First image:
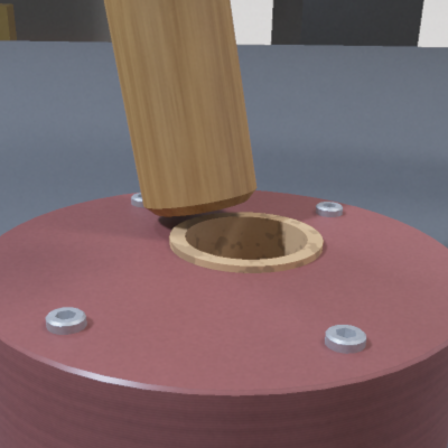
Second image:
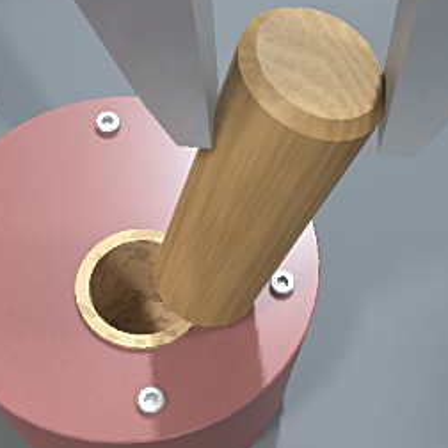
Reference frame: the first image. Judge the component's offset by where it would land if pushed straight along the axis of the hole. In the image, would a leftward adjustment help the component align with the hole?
No
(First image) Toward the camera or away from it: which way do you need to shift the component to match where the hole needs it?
Toward
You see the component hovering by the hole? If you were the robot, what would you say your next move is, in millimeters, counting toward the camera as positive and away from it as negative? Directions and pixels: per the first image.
+9.2 mm
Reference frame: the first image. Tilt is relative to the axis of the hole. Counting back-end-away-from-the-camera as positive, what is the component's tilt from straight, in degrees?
9 degrees
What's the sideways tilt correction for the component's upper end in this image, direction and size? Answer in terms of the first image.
Right, 10°
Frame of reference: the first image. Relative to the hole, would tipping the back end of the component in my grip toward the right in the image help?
Yes
